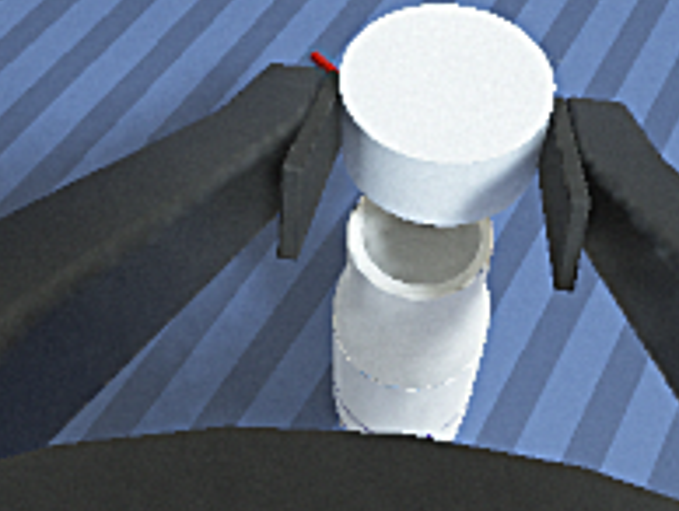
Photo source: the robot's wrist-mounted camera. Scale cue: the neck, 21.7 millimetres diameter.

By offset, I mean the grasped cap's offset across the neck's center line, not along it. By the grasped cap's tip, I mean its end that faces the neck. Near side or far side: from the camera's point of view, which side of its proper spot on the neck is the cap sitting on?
Far side
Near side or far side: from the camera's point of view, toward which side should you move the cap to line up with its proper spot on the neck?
Near side
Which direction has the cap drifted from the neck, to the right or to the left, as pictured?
It has drifted to the right.
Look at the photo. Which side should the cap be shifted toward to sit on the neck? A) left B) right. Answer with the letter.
A
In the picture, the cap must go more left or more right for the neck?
More left
